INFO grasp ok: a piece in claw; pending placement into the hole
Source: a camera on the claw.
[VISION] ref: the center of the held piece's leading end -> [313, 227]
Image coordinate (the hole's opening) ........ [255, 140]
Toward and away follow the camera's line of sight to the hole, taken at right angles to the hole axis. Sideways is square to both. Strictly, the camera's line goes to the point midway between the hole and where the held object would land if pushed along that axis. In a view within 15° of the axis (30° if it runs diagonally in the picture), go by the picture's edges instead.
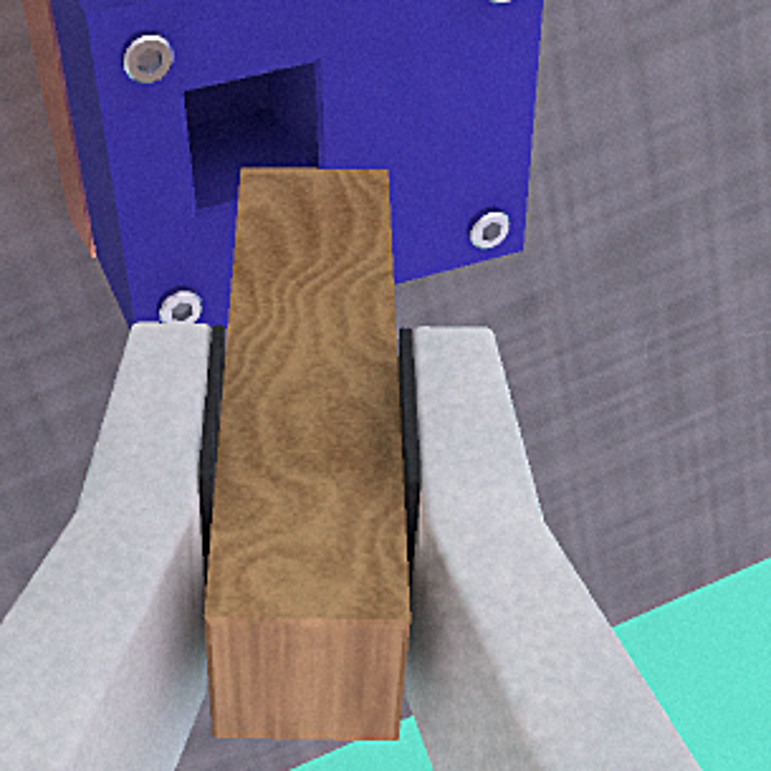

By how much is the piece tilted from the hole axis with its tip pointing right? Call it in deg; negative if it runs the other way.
19
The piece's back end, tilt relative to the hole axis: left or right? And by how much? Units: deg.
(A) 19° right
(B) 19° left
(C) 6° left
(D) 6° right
B
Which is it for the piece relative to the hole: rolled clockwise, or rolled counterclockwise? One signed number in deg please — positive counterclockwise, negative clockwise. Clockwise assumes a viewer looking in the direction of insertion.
-3
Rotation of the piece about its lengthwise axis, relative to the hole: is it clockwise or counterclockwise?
Clockwise
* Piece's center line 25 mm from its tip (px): [310, 389]
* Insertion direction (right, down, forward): [-0.33, -0.65, 0.68]
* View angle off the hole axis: 35°
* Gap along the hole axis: 18.2 mm
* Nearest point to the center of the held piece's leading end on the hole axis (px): [313, 227]
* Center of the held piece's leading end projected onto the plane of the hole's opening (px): [256, 139]
